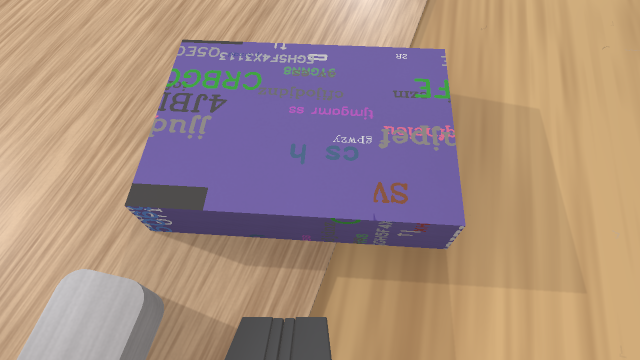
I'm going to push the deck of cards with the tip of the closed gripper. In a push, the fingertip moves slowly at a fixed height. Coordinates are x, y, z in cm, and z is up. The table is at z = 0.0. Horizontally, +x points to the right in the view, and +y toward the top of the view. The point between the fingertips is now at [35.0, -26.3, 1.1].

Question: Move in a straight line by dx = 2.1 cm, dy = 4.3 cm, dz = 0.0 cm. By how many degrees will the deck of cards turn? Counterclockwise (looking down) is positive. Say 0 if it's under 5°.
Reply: 15
